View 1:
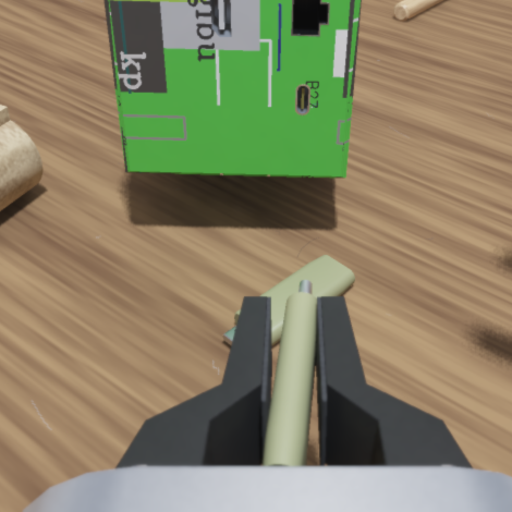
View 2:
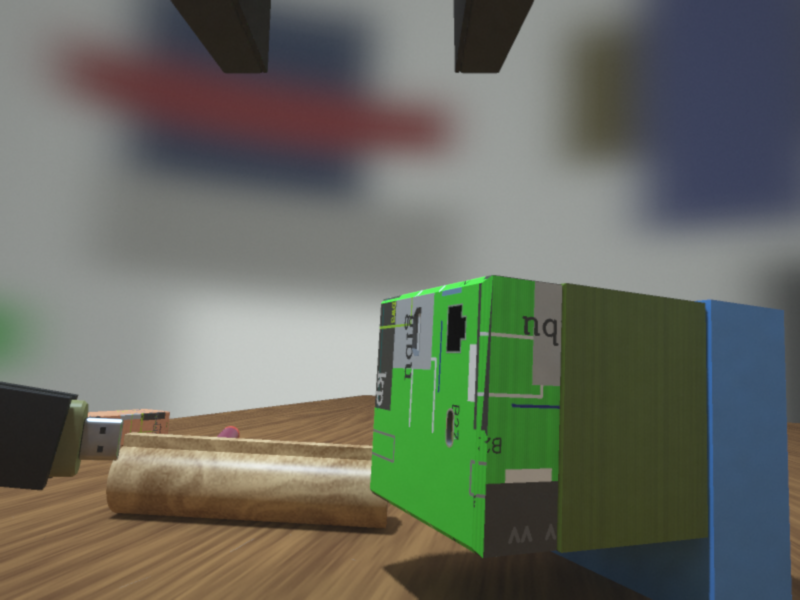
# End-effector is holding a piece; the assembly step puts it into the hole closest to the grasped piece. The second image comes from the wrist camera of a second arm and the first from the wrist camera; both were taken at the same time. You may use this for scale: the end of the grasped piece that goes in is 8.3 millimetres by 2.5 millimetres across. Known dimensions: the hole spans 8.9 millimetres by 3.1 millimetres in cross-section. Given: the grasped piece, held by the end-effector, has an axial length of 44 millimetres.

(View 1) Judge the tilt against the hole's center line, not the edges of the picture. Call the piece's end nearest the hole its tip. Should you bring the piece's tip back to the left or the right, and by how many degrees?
The left, 5°
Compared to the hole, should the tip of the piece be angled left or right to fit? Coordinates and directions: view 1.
Left.
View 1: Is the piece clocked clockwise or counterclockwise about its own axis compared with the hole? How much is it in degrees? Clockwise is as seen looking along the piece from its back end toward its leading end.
Counterclockwise, 2 degrees
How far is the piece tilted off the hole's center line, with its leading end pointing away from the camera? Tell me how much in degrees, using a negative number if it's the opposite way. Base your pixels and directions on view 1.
2
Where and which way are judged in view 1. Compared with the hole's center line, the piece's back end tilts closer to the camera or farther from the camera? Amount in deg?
Closer, 2 degrees
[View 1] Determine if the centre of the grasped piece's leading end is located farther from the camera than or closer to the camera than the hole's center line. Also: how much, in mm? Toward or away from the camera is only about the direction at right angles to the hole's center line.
Farther, 3.0 mm
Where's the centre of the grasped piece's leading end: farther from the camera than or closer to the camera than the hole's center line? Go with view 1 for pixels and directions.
Farther
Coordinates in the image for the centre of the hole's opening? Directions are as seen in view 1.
[302, 99]
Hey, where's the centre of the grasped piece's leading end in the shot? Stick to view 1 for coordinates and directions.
[305, 294]
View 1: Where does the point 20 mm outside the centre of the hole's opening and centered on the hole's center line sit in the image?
[303, 135]
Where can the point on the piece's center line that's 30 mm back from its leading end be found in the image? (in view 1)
[290, 417]
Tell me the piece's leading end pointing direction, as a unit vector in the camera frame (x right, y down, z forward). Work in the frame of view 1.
[0.10, -0.55, 0.83]
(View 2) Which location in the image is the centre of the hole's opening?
[449, 427]
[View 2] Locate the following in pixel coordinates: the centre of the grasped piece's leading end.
[120, 439]
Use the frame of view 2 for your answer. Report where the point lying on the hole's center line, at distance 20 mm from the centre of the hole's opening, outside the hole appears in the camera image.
[379, 427]
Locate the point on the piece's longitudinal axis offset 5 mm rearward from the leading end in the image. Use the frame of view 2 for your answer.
[93, 438]
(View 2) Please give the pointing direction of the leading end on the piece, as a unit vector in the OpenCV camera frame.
[0.94, 0.12, 0.32]
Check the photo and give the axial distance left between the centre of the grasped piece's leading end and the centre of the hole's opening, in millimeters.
76.8 mm
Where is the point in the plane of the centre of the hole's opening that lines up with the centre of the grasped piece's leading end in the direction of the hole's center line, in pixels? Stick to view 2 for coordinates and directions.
[449, 439]
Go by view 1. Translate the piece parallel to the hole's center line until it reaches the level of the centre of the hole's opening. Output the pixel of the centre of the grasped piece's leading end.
[302, 108]
